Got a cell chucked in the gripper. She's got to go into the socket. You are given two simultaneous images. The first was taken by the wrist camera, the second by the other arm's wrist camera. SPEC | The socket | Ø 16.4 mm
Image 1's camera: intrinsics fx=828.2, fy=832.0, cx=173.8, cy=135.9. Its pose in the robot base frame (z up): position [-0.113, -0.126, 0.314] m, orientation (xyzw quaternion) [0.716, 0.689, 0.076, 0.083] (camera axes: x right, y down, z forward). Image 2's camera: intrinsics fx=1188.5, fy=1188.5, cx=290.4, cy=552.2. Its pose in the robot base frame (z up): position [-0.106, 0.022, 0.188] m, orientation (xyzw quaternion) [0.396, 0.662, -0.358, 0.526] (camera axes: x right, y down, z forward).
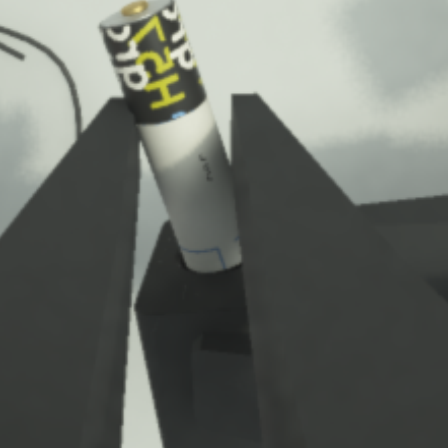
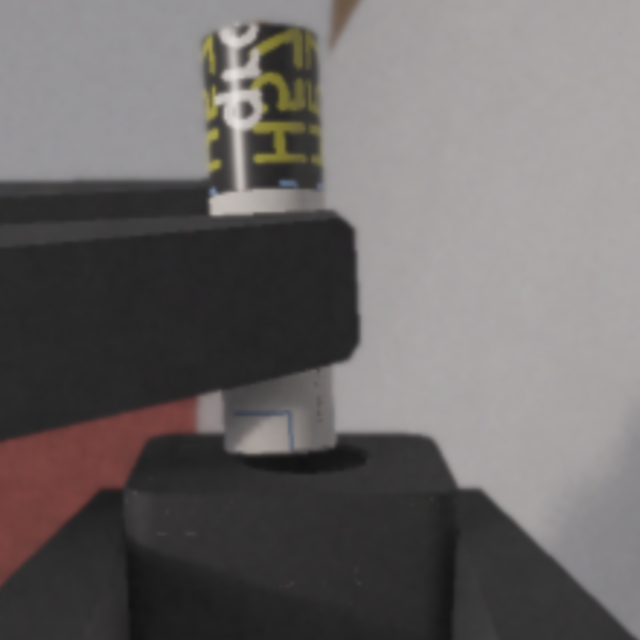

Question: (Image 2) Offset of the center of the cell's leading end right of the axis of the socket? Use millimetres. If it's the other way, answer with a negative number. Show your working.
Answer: Leading end at (280, 449), socket at (303, 456)
Gap along the axis ≈ 1.2 mm
Pushed straight in, it lands at (280, 458)
Its miss has a component of 23.4 px left
Scale that way ≈ 7.74 px/mm
Offset = 23.4 / 7.74 = 3.0 mm
Answer: -3.0
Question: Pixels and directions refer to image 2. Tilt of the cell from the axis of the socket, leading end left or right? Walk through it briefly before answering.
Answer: Leading end at (280, 449)
50 mm back along its center line: (259, 37)
If it were straight, that would be at (279, 24)
The difference has a component of 20.8 px left
At about 8.47 px/mm, that's 20.8 / 8.47 = 2.5 mm
Its tail end leans asin(2.5 / 50) = 3° that way, so its leading end points right
Answer: Right
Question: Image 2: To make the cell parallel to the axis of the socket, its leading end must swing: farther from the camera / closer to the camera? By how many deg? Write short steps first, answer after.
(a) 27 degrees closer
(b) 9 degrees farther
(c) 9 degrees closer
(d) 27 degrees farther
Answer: If it were straight, the cell would be seen about 76° from end-on
It's seen about 85° from end-on
Its tail end leans 85 - 76 = 9° farther from the camera, so its leading end points closer to the camera
Answer: b
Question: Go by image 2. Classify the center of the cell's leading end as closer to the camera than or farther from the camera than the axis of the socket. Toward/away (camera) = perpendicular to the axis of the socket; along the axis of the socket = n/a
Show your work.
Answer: Image 2: leading end at (280, 449), socket at (303, 456)
Image 1: leading end at (221, 252), socket at (218, 250)
Let g be the gap along the axis, d the offset away from image 2's camera, and s the offset to the right in image 2
s ≈ -3.0 mm
In image 2 it looks 0.9 mm out along the axis: 0.97 g + 0.24 d = 0.9
In image 1 it looks 0.5 mm across the axis (right is positive): -0.98 d + 0.18 s = 0.5
Solving: g = 1.2 mm, d = -1.1 mm
Answer: Closer
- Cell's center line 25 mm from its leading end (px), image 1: (180, 138)
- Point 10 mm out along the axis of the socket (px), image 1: (211, 205)
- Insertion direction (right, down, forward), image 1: [0.16, 0.93, 0.33]
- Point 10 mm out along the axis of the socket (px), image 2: (304, 379)
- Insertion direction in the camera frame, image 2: [0.00, 0.95, 0.32]
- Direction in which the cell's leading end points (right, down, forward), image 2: [0.05, 0.98, 0.17]
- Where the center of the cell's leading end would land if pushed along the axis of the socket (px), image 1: (222, 258)
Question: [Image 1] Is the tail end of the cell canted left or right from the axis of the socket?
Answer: Left
